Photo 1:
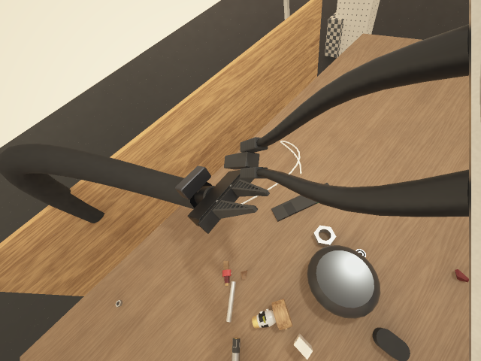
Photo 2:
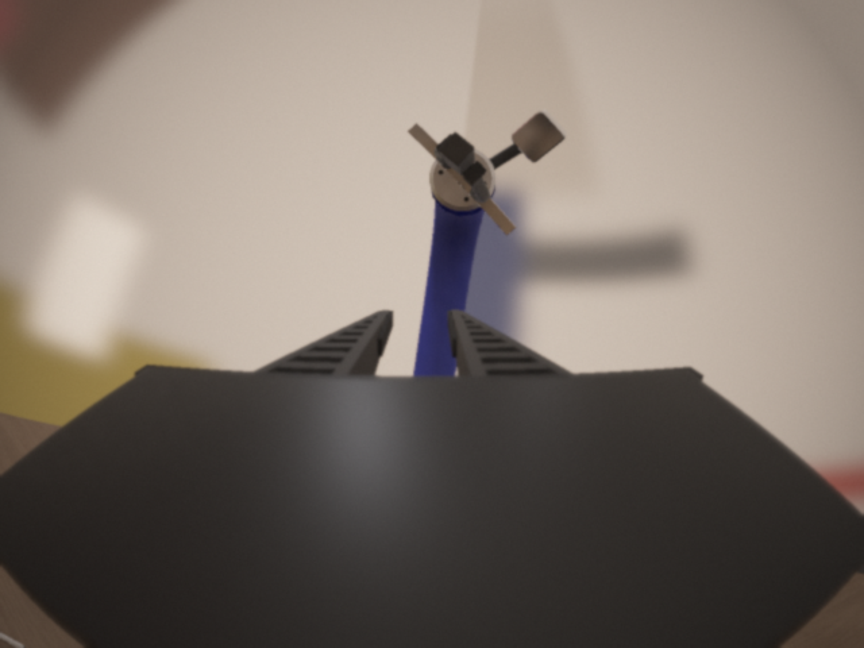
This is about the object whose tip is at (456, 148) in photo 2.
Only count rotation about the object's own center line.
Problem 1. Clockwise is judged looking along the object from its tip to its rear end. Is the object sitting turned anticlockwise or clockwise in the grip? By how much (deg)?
Anticlockwise, 6°

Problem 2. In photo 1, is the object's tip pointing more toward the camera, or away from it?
Away
